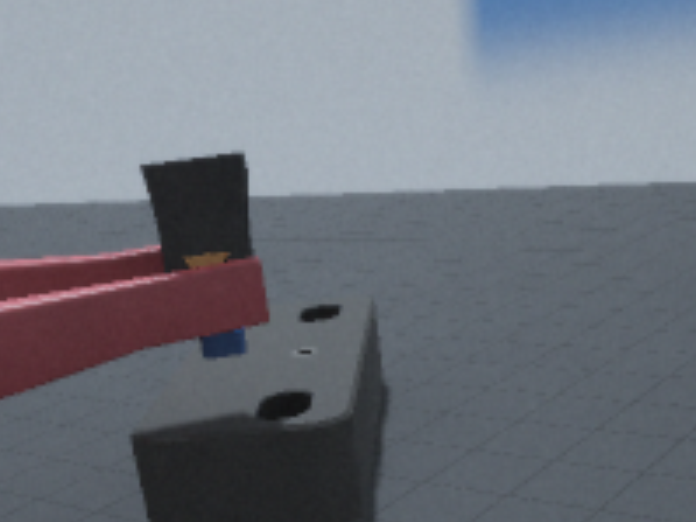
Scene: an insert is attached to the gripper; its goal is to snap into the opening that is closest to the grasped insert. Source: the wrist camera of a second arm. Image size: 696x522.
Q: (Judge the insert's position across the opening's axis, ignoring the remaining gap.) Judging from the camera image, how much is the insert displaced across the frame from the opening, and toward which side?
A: 10.9 mm toward the left
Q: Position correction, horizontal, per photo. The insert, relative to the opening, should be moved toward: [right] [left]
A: Right
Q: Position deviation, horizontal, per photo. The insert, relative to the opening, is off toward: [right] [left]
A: Left
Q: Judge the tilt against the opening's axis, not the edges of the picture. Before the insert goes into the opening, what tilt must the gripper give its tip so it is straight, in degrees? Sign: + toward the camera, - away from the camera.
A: -12°
